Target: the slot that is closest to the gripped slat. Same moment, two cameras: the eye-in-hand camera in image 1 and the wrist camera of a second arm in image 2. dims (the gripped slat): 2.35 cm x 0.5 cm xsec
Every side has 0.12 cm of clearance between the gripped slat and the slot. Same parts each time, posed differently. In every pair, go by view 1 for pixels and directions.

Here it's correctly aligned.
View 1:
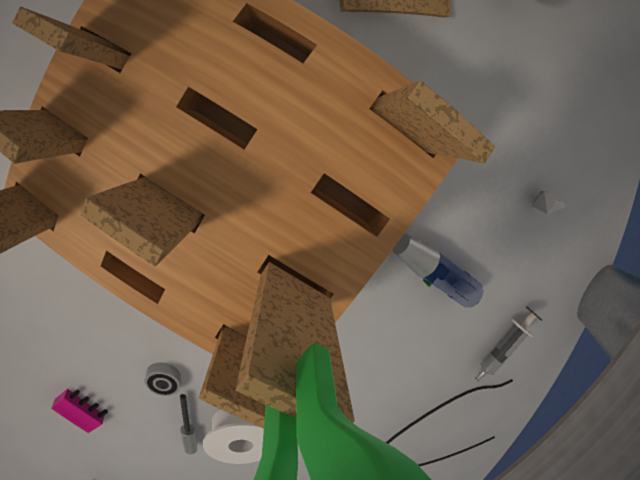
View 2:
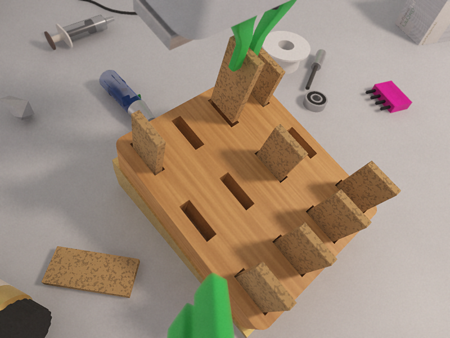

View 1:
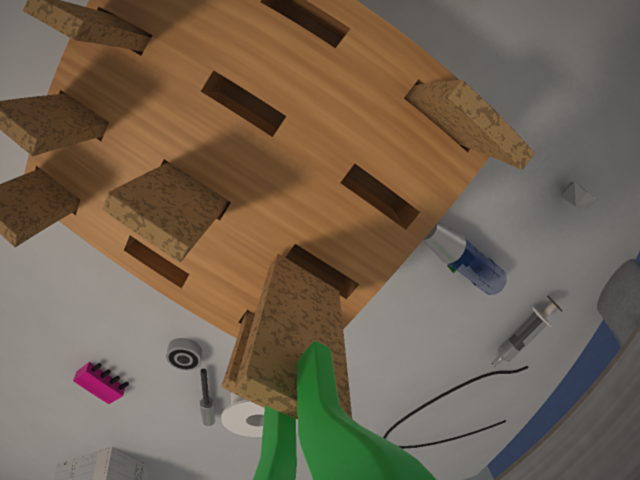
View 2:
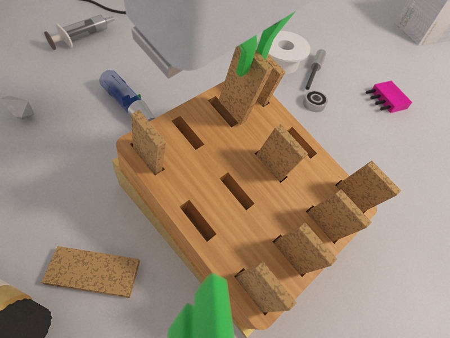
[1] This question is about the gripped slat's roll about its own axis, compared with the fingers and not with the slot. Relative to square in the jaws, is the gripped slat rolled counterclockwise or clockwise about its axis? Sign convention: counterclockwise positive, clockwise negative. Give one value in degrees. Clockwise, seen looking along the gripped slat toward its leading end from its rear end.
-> 0
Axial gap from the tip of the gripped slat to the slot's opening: 3.0 mm
